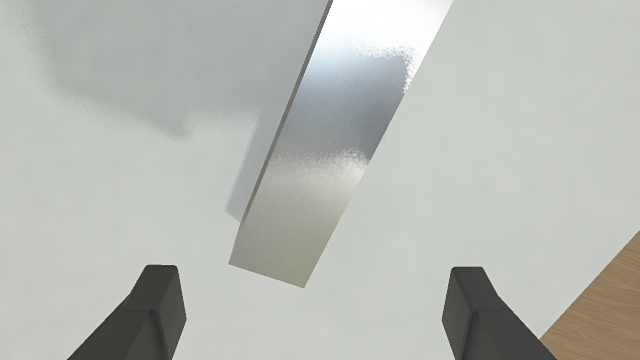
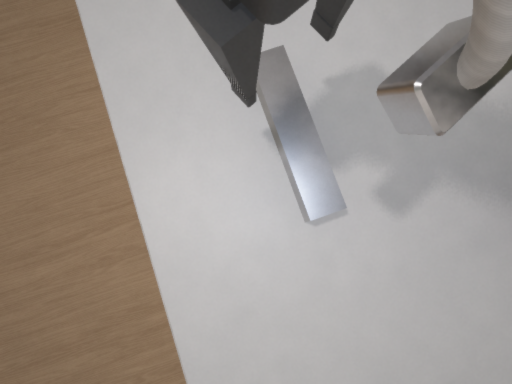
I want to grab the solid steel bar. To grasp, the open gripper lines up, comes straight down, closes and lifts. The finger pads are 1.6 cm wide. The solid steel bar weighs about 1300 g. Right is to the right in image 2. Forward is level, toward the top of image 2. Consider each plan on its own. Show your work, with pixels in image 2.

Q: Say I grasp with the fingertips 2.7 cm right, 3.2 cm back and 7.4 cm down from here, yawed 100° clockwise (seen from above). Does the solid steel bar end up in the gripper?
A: Open fingertips: (285, 106) and (324, 166)
Their height above the table: 1.0 cm
Way in: a finger hits the solid steel bar at (291, 85).
Answer: No.

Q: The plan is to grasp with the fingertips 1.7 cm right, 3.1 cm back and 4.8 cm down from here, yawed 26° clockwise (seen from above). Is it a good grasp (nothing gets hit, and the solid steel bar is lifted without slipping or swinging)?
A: Open fingertips: (259, 135) and (335, 115)
Their height above the table: 3.7 cm
Way in: clear.
Between the pads: nothing. They close 0.6 cm short of it.
Answer: No

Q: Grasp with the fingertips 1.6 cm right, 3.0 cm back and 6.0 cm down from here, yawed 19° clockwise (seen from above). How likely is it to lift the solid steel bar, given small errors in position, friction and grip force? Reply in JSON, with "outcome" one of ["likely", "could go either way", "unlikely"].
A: Open fingertips: (260, 142) and (330, 114)
Their height above the table: 2.5 cm
Way in: clear.
The fingers overlap it by 0.6 cm from their tips.
Width at the pads: 3.3 cm
Once gripped, the pads press on it head-on.
Weight: about 1300 g
Center of mass: (294, 134), 0.3 cm horizontally from the middle of where it's gripped
The pads can hold that.
Answer: {"outcome": "likely"}
